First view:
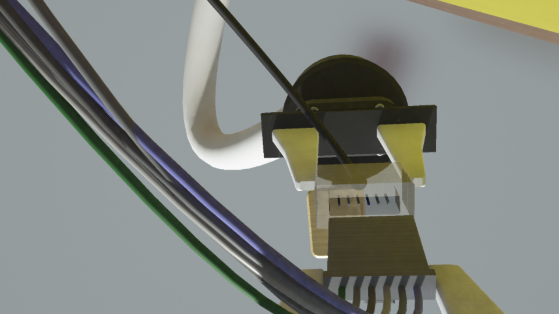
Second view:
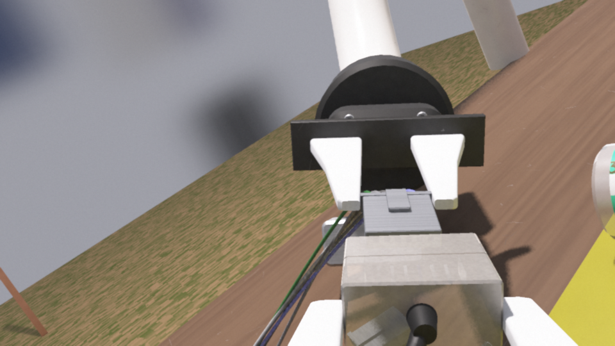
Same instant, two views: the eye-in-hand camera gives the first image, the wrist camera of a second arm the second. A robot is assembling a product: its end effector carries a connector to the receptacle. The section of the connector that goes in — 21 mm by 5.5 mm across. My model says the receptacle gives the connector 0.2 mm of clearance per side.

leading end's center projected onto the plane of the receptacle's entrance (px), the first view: (363, 195)
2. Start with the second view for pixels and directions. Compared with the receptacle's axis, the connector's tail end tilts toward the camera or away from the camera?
toward
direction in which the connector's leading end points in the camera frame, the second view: [-0.07, 0.39, -0.92]
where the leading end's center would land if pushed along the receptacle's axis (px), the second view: (410, 277)
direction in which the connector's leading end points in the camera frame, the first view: [0.11, -0.38, 0.92]
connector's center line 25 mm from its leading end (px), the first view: (378, 288)
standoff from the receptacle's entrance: 23.8 mm
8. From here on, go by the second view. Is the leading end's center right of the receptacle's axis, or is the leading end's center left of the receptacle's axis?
left
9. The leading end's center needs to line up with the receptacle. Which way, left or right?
right
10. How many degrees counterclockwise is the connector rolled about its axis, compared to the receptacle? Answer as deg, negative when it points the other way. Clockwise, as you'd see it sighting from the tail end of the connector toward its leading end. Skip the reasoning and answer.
+1
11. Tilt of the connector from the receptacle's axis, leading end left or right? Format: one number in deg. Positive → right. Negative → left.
0
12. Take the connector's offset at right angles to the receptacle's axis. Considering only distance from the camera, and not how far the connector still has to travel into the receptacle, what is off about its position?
It is too far from the camera
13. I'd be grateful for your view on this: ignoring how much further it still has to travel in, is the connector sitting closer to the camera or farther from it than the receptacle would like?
farther
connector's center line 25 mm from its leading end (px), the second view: (395, 200)
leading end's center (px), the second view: (403, 239)
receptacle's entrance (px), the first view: (364, 206)
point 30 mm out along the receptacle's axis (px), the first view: (374, 248)
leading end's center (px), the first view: (370, 225)
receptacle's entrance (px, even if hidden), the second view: (411, 263)
